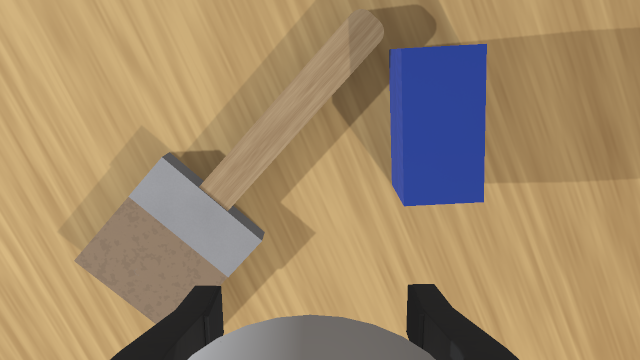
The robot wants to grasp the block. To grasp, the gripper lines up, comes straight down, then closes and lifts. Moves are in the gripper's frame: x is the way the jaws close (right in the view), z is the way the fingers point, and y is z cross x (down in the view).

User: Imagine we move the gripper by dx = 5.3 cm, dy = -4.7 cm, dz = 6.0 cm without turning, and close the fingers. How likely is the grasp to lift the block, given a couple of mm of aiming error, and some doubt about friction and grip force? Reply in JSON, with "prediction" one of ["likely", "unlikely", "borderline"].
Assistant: {"prediction": "borderline"}

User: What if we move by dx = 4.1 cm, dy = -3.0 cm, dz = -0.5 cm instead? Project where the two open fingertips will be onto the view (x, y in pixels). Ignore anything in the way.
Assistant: [349, 223] and [547, 222]

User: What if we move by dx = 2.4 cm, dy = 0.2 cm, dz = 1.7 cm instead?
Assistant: [297, 291] and [464, 290]
